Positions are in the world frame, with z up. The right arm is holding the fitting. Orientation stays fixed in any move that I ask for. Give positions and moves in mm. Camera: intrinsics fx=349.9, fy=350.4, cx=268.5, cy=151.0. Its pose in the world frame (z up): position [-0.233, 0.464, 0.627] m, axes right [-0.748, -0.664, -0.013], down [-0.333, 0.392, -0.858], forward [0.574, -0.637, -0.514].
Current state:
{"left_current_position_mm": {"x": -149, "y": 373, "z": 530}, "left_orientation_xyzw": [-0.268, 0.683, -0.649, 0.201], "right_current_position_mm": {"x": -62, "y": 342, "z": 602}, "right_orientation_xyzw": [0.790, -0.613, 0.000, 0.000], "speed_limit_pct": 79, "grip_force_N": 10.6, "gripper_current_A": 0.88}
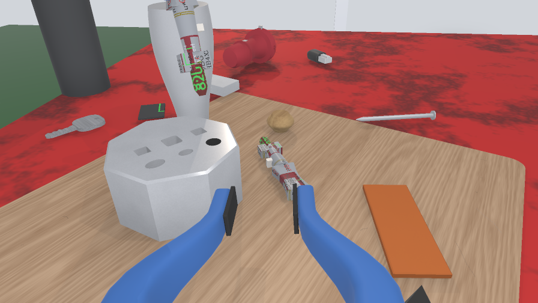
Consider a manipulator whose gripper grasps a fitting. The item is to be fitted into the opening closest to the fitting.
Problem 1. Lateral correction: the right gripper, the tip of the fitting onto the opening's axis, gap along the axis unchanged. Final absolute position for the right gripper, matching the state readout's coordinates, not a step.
{"x": -66, "y": 341, "z": 602}
